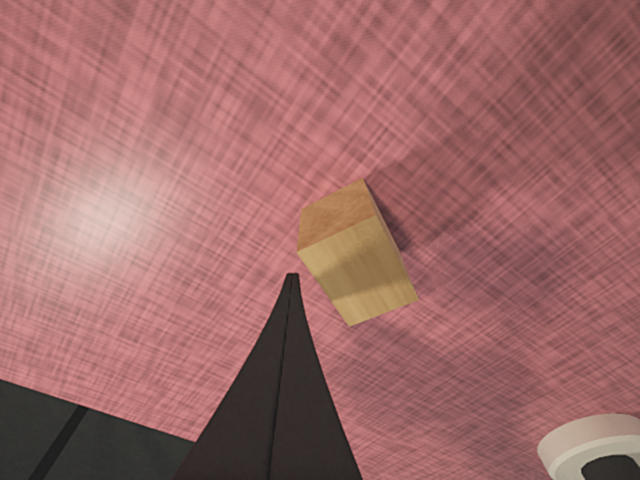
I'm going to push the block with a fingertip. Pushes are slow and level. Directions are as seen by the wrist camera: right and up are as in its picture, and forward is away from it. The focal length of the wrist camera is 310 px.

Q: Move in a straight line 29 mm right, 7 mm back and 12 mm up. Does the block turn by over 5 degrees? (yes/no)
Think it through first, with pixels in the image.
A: The push goes from (293, 277) to (351, 254).
In the image, it goes mostly right.
The center of mass is at (356, 251).
The push's line passes through the center of mass.
Pushing right, through the center of mass, slides it with almost no turn.
Answer: no
